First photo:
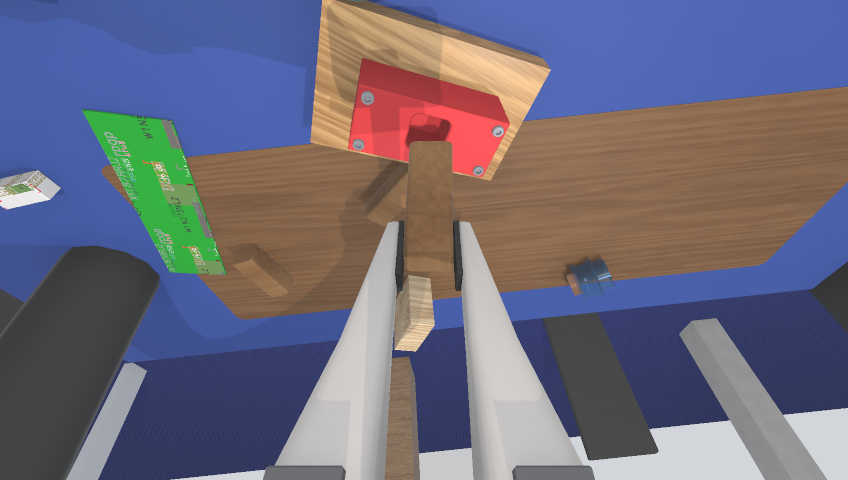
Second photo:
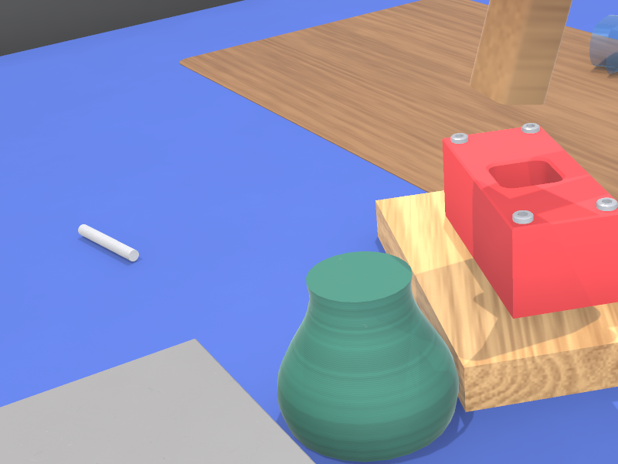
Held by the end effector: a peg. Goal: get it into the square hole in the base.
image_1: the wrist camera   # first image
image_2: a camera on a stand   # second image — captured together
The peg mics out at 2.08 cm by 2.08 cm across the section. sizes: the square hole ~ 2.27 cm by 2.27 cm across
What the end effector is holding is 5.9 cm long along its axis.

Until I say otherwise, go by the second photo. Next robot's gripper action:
Tilt the peg's rear end 14.5° left and 3.6° closer to the camera, pivoting on its tip. Turn it 19.9° clockwise, as seen from its rear end. Move the peg 0.0062 m right and 0.0052 m farther from the camera. Then slide it straight in.
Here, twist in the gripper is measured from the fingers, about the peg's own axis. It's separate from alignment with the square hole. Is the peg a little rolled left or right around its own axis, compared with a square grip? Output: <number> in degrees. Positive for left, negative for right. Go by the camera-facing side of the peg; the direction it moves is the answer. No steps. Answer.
-2.0
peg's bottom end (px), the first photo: (431, 155)
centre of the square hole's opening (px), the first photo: (427, 135)
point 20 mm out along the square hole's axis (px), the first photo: (430, 155)
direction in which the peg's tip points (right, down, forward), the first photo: [0.02, -0.88, 0.47]
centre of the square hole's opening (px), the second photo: (524, 172)
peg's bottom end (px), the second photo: (506, 94)
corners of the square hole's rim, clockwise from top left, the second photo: (485, 165), (544, 156), (566, 179), (504, 188)
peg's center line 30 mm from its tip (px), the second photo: (528, 9)
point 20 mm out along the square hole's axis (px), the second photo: (524, 120)
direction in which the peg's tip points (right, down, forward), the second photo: [-0.17, 0.90, 0.41]
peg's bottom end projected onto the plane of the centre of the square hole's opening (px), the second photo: (507, 178)
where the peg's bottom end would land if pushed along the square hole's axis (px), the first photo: (426, 122)
